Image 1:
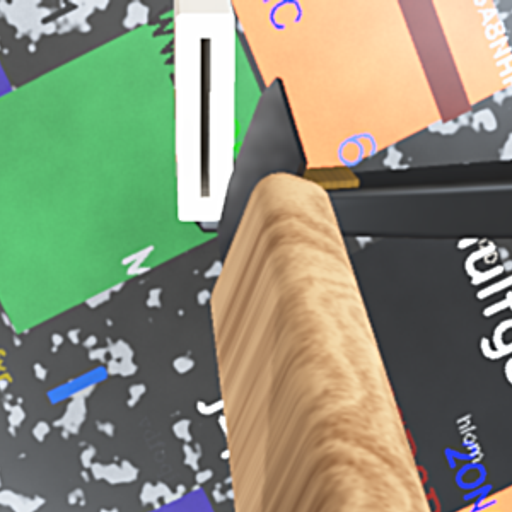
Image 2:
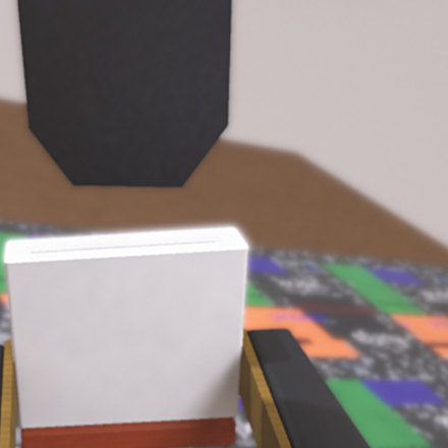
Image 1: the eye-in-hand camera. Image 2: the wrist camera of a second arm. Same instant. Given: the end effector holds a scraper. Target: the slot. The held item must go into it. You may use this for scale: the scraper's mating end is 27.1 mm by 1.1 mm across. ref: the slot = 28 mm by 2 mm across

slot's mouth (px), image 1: x=205, y=122
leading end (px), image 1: x=244, y=140
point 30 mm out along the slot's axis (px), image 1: x=212, y=180
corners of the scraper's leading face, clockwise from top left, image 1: x=259, y=96, x=262, y=97, x=230, y=182, x=227, y=181
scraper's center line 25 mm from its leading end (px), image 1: x=256, y=195
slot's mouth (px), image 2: x=123, y=244
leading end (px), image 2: x=126, y=186
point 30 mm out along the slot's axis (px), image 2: x=119, y=29
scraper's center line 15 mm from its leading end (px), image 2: x=122, y=71
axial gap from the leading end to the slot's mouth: 10.6 mm
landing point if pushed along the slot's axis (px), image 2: x=127, y=259
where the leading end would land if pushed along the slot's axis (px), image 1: x=241, y=121
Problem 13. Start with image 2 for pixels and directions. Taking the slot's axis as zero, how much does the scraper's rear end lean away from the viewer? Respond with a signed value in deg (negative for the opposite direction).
-1
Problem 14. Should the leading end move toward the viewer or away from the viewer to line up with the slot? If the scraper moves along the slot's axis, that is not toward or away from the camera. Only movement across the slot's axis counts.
away
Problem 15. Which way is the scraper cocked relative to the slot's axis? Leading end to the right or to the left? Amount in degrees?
right, 1°
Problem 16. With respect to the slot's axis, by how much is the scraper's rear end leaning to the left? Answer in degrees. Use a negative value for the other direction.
1
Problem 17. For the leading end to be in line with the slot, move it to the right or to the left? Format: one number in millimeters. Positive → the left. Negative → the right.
0.6
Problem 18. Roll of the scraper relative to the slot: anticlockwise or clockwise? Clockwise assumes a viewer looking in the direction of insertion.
clockwise
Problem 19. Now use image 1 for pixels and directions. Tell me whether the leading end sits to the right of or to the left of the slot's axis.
right
